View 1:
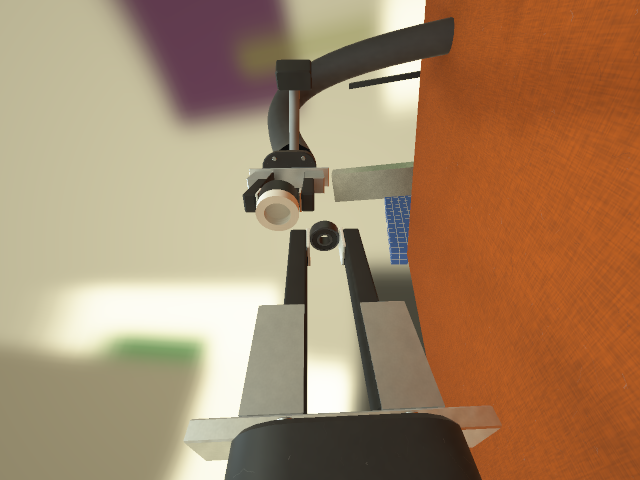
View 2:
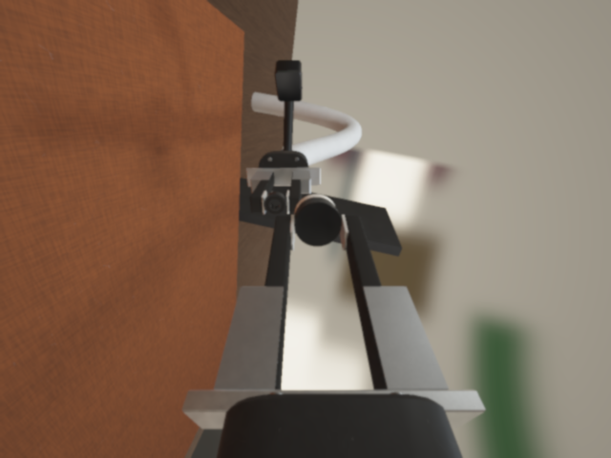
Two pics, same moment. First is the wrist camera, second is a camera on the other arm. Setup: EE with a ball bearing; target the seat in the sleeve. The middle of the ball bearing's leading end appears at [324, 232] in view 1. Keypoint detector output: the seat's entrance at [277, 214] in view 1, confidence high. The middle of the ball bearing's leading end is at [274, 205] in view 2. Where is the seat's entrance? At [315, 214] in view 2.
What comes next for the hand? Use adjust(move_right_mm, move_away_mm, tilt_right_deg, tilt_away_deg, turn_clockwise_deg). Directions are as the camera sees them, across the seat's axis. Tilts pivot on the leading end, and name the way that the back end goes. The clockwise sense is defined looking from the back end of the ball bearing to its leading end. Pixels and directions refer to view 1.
adjust(-33.4, 3.0, 1, 4, 0)
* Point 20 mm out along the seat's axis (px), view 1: [275, 231]
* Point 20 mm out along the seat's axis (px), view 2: [313, 207]
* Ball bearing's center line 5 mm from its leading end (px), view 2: [275, 203]
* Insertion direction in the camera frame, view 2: [0.03, 0.37, -0.93]
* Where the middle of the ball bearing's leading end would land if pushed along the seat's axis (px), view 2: [272, 213]
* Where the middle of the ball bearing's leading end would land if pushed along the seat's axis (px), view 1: [321, 211]
